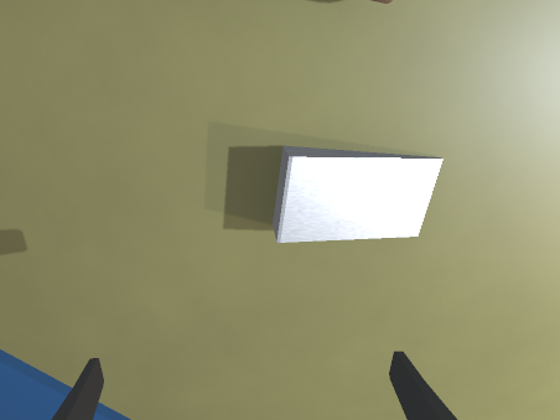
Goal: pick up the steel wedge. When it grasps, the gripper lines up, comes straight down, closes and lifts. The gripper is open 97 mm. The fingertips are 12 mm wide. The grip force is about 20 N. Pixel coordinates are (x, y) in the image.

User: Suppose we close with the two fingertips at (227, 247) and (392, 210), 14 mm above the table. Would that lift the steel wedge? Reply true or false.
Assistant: false
